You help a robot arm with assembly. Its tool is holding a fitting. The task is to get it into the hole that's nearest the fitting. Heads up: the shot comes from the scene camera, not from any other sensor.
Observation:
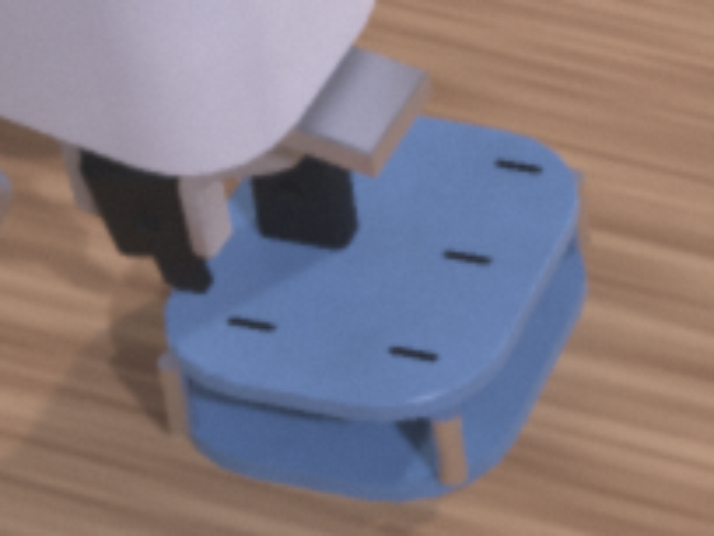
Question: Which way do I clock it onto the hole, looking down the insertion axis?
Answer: Clockwise
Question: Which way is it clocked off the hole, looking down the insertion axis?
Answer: Counterclockwise
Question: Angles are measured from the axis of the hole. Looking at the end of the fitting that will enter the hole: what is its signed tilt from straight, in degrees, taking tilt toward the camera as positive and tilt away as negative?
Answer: -19°
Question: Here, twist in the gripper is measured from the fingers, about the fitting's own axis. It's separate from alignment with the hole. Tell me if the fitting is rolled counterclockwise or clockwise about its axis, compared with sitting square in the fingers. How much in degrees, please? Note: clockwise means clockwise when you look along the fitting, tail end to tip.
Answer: 18° counterclockwise
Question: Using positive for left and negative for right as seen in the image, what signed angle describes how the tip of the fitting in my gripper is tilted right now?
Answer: -7°
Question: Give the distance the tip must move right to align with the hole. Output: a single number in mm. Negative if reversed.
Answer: 8
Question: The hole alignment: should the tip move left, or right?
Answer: right
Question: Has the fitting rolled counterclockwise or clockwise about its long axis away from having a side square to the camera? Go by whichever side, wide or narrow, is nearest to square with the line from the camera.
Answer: clockwise
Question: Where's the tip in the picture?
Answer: (193, 290)
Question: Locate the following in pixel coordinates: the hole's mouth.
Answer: (251, 324)
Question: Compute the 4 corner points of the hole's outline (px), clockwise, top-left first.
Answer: (229, 315), (278, 324), (273, 332), (224, 323)
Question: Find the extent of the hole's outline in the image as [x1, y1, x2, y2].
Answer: [224, 315, 278, 332]
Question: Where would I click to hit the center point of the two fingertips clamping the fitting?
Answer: (155, 224)
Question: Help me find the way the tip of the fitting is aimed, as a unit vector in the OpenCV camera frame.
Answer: [0.04, 0.51, 0.86]
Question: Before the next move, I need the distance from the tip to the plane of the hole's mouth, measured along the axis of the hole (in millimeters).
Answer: 9
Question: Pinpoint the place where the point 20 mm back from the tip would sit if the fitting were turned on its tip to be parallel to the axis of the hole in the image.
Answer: (176, 197)
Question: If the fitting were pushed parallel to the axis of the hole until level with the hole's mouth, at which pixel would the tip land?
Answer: (201, 332)
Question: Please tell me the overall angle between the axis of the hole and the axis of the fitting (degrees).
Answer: 20
